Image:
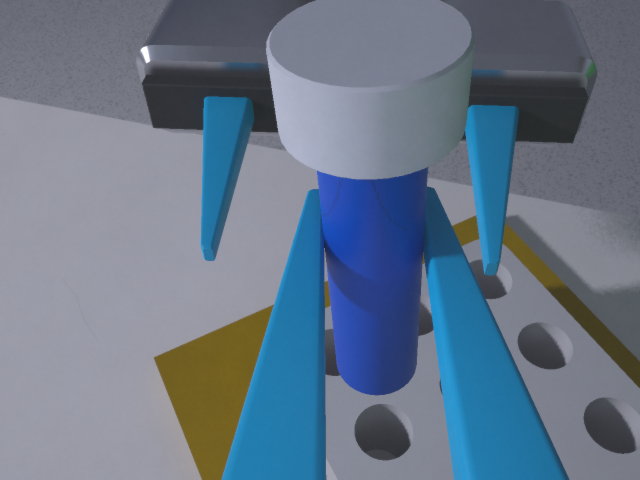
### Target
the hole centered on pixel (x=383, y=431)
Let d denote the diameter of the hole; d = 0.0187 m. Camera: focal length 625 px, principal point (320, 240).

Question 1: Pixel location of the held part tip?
(376, 360)

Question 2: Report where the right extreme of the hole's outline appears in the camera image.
(413, 435)

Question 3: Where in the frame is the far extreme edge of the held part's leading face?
(380, 327)

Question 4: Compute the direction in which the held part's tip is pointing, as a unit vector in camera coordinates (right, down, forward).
[0.08, 0.70, 0.71]

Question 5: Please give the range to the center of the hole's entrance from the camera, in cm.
20.9 cm

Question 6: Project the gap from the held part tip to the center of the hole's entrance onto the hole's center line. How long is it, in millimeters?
64.5 mm

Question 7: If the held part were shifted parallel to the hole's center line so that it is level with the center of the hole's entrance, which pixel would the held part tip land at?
(367, 463)

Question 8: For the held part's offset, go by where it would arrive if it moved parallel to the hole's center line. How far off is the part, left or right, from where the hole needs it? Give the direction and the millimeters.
3.9 mm left

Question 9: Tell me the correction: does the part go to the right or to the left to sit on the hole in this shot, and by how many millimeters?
To the right, 3.9 millimeters

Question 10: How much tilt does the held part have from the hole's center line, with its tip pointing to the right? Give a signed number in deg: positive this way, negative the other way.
+4

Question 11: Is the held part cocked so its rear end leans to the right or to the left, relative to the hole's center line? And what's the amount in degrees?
Left, 4 degrees

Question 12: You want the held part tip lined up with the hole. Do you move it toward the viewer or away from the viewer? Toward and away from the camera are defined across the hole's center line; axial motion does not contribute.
Away

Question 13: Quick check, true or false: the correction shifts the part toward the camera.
False

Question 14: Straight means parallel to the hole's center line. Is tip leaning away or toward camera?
toward

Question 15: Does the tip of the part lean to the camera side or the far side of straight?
It leans to the camera side, by 5°.
